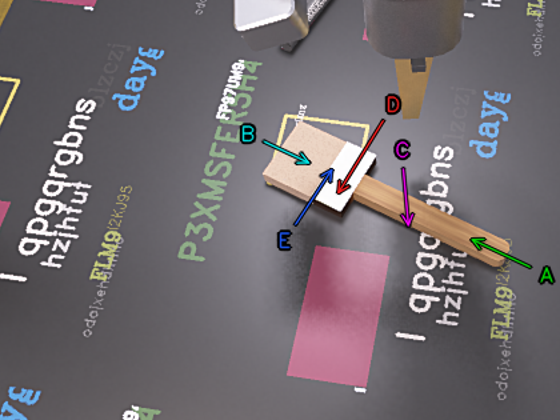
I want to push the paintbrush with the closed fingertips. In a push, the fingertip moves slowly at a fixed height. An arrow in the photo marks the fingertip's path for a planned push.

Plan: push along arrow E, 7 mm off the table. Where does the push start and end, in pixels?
From (295, 224) to (331, 170)

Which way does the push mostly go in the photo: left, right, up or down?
up

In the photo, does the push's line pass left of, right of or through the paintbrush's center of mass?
Left of it

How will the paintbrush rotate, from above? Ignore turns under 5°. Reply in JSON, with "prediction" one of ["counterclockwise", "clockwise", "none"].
{"prediction": "clockwise"}
